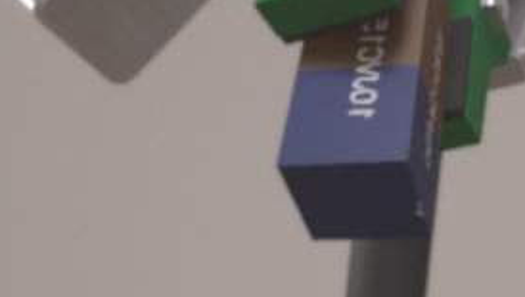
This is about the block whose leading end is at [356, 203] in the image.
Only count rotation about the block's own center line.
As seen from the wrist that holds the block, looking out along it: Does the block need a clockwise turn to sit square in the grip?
yes
